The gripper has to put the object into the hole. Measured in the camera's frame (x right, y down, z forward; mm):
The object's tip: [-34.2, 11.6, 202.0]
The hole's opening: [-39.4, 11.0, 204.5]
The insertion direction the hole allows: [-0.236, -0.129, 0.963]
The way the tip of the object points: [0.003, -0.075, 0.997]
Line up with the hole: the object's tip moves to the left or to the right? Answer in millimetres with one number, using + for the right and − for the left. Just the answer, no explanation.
-4.4
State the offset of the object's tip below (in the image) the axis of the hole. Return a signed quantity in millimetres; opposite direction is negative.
0.3
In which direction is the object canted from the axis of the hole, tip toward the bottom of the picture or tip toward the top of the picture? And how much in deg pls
down, 3°
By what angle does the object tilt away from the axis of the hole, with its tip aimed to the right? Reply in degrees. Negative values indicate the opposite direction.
14
